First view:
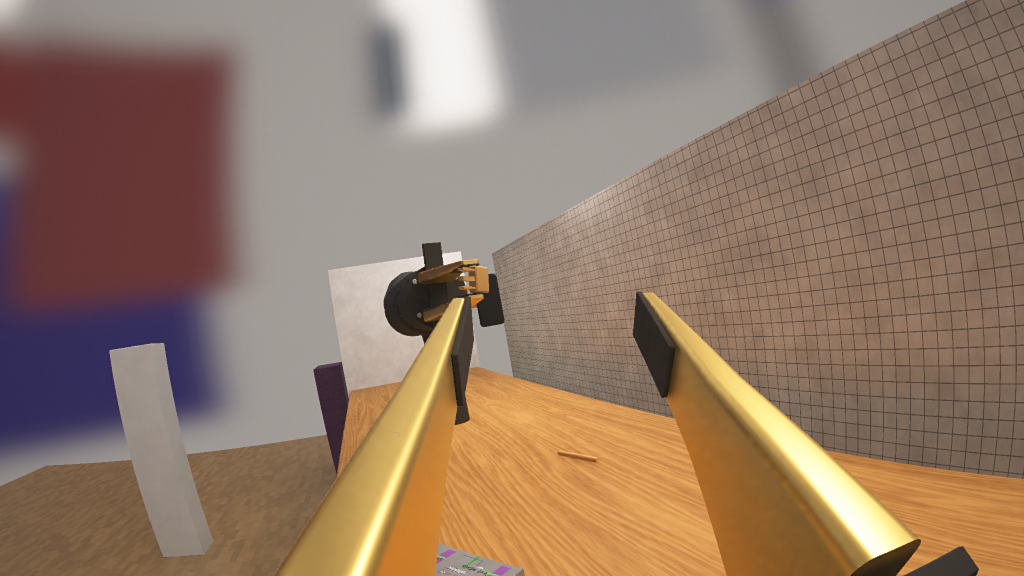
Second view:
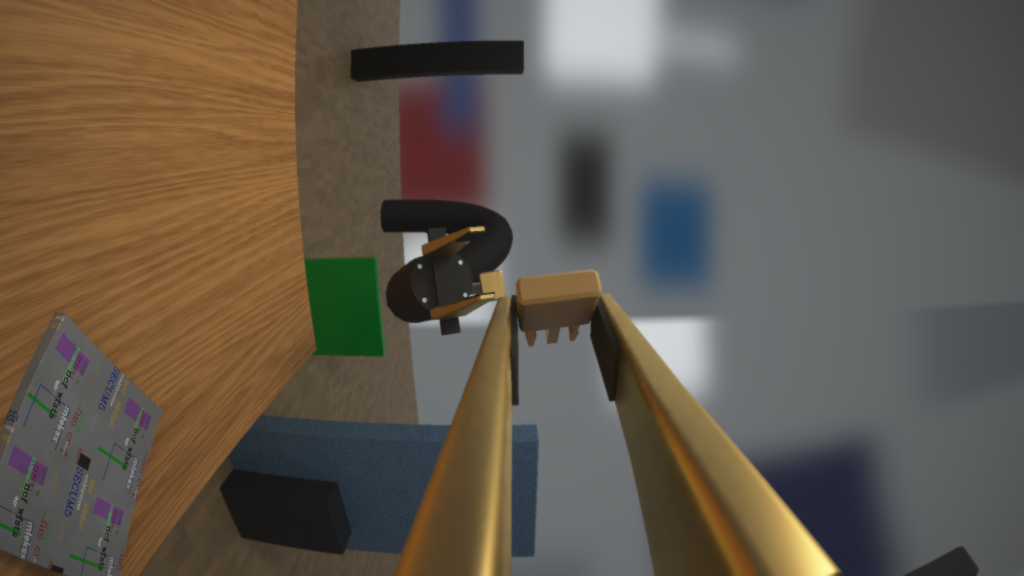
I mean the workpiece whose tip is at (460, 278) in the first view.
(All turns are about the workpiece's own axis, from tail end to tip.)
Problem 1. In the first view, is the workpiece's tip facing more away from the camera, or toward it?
toward
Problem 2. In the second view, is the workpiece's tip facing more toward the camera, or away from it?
away
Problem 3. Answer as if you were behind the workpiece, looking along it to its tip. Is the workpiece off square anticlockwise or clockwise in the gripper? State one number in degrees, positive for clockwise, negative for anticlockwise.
-5.9
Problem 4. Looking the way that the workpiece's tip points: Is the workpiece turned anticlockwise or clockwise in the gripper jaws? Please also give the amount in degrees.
5.9 degrees anticlockwise
